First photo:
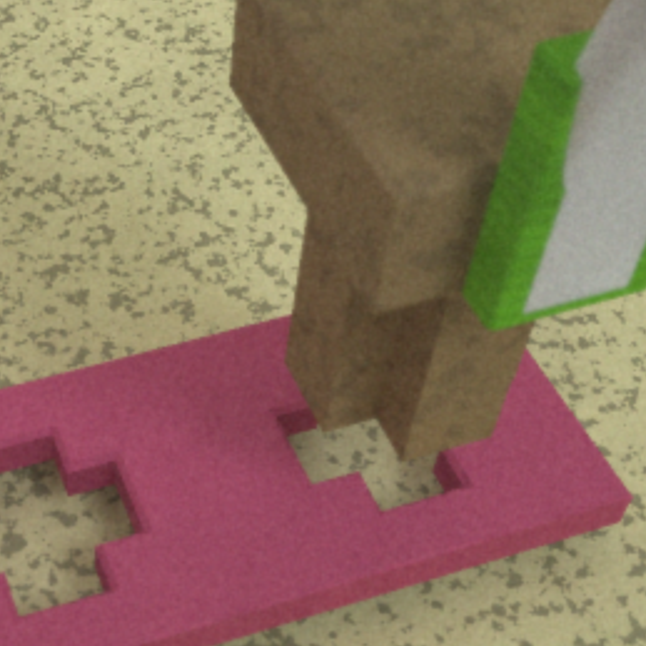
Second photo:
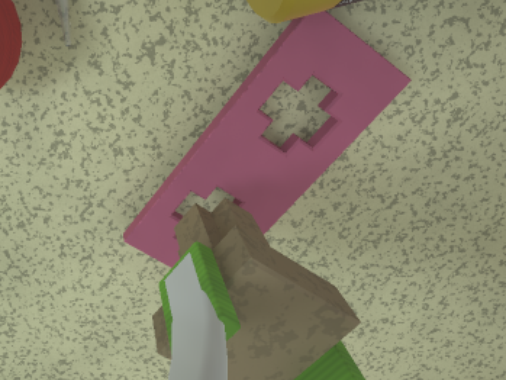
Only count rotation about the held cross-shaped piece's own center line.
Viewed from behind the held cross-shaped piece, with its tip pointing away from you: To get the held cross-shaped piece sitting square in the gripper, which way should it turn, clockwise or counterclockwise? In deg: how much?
0 degrees
